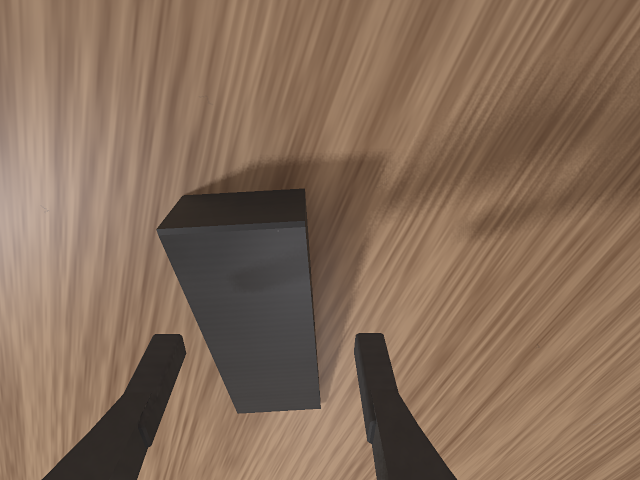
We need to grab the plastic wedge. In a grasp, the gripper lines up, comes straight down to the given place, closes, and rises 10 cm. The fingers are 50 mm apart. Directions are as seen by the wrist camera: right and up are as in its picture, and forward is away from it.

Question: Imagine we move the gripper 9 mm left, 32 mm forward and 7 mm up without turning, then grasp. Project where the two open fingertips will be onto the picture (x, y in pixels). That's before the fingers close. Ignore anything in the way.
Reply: (193, 301) and (323, 301)

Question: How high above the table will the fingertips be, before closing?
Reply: 6 mm

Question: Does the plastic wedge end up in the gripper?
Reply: Yes
